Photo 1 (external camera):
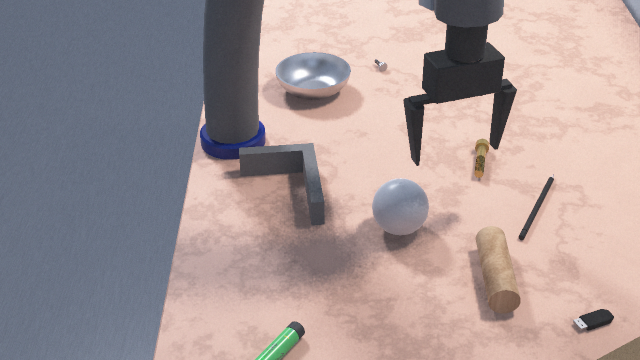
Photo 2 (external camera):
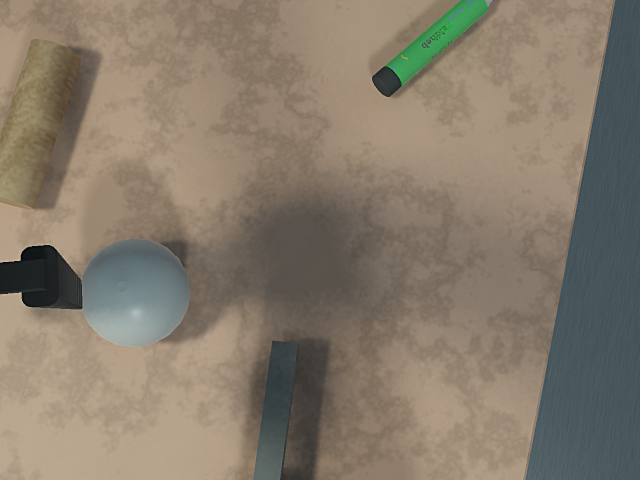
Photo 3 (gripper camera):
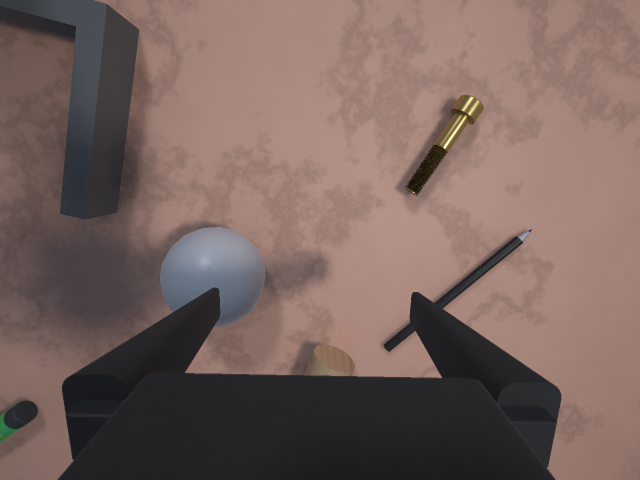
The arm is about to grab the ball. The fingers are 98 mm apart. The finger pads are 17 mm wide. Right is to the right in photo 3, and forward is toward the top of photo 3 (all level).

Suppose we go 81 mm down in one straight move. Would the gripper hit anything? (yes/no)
yes
